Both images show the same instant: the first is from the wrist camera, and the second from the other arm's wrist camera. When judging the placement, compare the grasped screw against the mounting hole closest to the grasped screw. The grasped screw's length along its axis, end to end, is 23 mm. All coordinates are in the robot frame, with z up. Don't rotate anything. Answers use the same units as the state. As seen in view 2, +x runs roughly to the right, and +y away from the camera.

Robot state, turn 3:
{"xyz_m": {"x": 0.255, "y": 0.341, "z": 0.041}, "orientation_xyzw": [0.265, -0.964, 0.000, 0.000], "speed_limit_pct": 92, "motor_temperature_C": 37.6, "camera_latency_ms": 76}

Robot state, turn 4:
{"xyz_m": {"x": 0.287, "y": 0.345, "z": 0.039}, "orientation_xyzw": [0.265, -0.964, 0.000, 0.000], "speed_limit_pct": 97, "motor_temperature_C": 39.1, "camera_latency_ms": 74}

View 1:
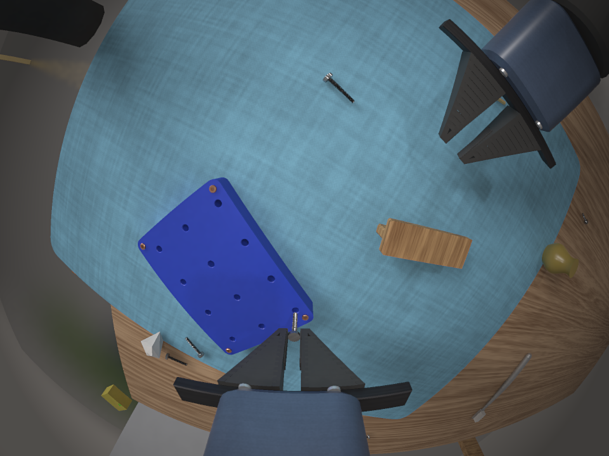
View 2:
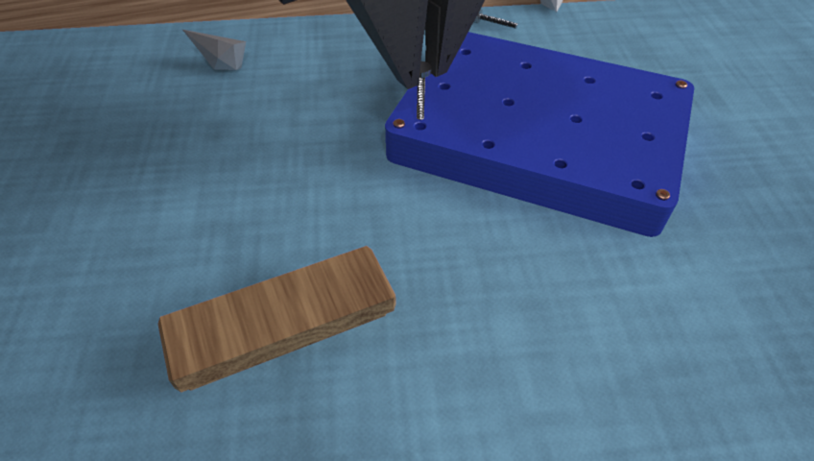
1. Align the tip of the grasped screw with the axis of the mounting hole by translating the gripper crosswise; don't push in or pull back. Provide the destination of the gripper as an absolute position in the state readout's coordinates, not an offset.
{"x": 0.287, "y": 0.345, "z": 0.039}
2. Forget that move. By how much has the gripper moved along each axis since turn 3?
{"x": 0.032, "y": 0.004, "z": -0.002}
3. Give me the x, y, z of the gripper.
{"x": 0.287, "y": 0.345, "z": 0.039}
